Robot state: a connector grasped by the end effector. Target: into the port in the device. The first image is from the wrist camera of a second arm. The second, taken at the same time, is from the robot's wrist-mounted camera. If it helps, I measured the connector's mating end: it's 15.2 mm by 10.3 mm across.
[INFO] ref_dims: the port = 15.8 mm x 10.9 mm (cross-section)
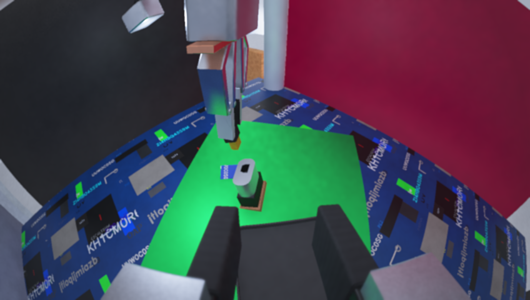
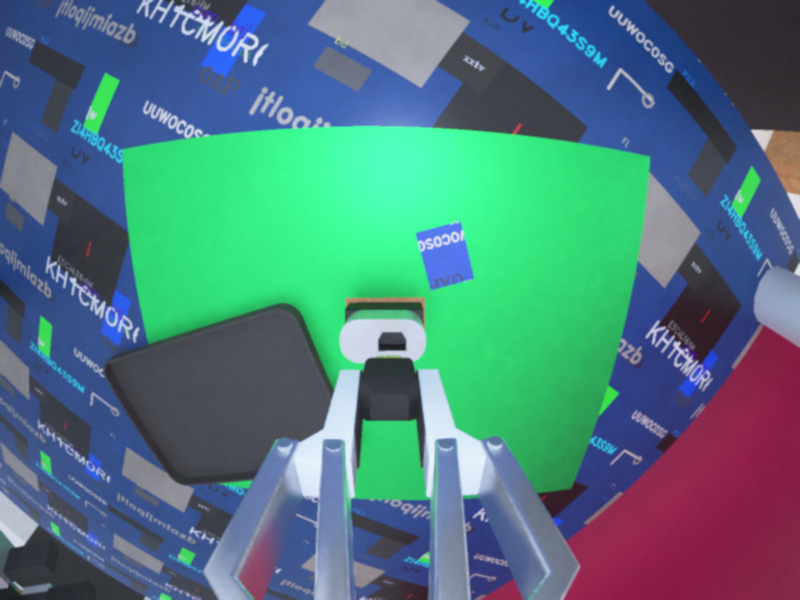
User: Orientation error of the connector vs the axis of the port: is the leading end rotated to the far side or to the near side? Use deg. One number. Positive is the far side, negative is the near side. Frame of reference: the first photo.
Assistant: -2

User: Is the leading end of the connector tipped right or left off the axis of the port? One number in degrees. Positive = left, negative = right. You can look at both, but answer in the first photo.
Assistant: -2

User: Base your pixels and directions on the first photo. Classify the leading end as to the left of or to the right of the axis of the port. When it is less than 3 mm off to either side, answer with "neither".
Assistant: neither
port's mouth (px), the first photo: [244, 168]
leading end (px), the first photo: [236, 146]
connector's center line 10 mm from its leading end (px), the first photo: [233, 140]
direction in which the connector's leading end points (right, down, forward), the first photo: [0.21, 0.74, 0.64]
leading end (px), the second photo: [389, 365]
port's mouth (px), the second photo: [392, 341]
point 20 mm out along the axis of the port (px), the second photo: [391, 351]
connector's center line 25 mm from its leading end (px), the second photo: [389, 382]
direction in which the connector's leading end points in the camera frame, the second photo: [-0.03, -0.11, 0.99]
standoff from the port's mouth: 44 mm
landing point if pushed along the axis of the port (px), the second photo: [390, 341]
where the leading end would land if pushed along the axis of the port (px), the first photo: [244, 168]
